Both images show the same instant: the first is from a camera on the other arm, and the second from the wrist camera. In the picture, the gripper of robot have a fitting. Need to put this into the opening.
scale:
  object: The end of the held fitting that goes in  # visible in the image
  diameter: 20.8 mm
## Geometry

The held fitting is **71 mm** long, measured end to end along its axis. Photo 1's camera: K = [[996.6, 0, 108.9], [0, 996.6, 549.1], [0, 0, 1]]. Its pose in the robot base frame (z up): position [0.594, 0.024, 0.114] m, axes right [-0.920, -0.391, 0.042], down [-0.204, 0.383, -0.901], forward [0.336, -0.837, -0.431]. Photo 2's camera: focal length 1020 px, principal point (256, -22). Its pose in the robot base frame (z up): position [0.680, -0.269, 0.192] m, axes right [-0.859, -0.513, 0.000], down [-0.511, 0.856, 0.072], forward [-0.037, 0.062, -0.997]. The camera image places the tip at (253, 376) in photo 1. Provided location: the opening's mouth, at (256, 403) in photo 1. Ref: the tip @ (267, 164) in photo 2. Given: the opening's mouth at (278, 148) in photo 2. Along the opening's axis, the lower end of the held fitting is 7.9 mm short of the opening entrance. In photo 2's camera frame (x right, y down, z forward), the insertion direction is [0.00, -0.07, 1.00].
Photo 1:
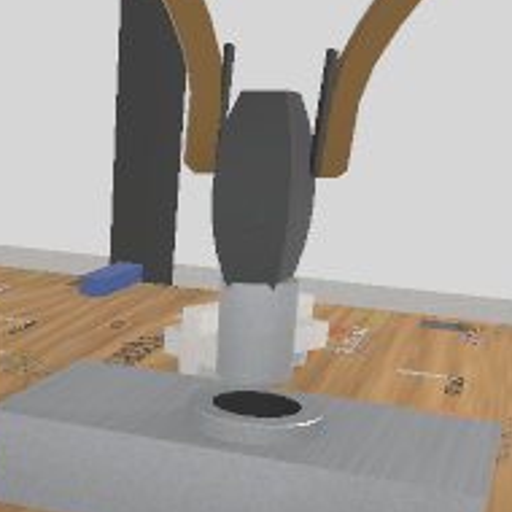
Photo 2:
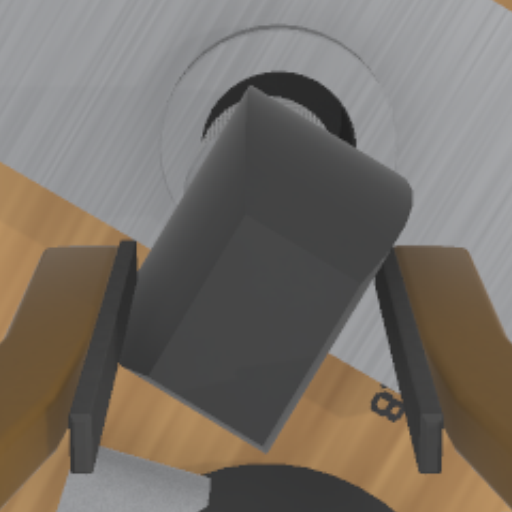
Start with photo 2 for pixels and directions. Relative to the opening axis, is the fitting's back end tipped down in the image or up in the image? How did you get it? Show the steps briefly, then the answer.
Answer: Tip at (267, 164)
50 mm back along its center line: (259, 258)
If it were straight, that would be at (273, 288)
The difference has a component of 29.8 px up in the image
At about 9.6 px/mm, that's 29.8 / 9.6 = 3.1 mm
Its back end leans asin(3.1 / 50) = 4° that way, so its tip points down in the image
Answer: up
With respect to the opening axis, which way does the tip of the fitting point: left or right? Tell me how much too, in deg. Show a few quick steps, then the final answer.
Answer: Tip at (267, 164)
50 mm back along its center line: (259, 258)
If it were straight, that would be at (273, 288)
The difference has a component of 13.2 px left
At about 9.84 px/mm, that's 13.2 / 9.84 = 1.3 mm
Its back end leans asin(1.3 / 50) = 1° that way, so its tip points right
Answer: right, 1°
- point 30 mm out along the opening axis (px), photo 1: (268, 294)
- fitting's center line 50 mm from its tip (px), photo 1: (265, 181)
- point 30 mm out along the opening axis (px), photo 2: (283, 203)
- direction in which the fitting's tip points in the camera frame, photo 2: [0.03, -0.01, 1.00]
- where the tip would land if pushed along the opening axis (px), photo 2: (267, 151)
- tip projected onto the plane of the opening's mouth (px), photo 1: (250, 404)
